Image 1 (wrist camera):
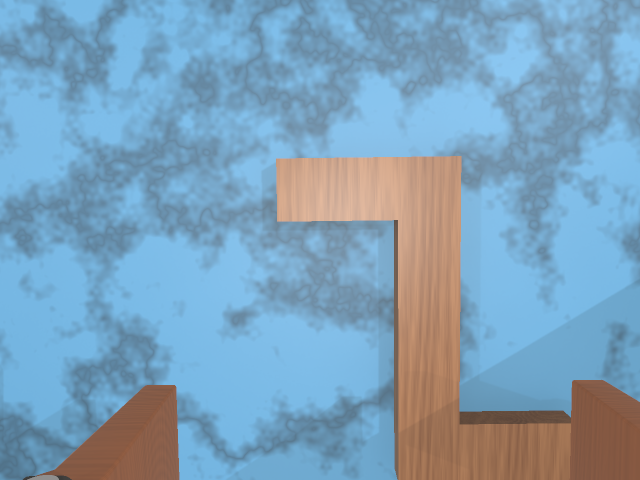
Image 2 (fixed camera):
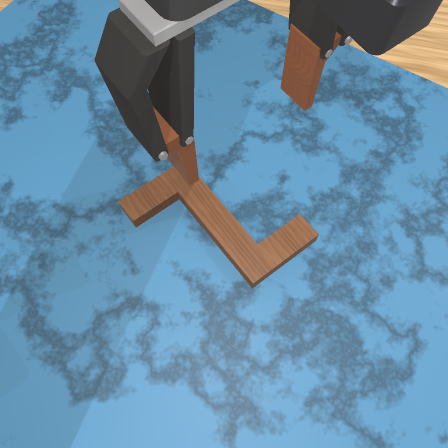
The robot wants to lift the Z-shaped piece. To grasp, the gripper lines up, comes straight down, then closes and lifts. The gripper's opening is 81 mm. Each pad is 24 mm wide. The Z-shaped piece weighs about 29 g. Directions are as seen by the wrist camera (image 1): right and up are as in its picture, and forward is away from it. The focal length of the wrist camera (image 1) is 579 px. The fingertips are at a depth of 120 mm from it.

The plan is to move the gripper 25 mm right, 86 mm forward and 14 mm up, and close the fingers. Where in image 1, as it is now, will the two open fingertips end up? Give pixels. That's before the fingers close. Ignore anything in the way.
(307, 317) and (536, 314)

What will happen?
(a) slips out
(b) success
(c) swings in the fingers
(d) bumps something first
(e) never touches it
b

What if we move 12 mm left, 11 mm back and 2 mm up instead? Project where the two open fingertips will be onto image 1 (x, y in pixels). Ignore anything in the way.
(102, 448) and (533, 443)

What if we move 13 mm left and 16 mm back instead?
(84, 471) and (538, 466)

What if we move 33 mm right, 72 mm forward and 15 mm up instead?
(329, 319) and (574, 316)
